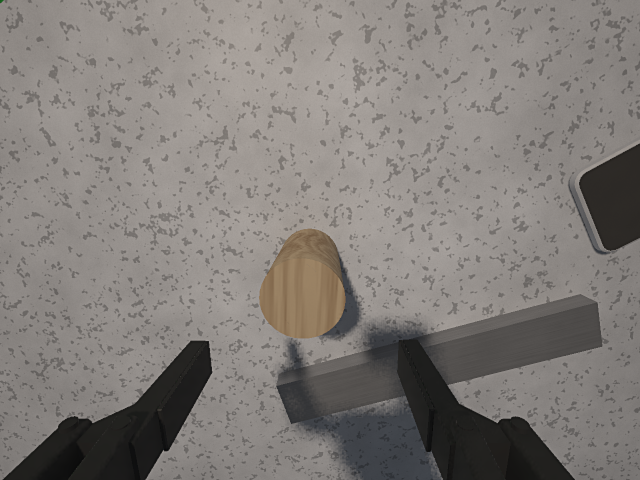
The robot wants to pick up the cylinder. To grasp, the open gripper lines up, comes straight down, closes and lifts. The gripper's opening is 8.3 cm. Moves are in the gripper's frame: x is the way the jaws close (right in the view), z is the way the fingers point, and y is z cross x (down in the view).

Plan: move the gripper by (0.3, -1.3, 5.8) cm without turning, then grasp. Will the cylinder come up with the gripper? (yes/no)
yes

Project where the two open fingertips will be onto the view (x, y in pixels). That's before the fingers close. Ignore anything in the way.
(248, 281) and (380, 280)
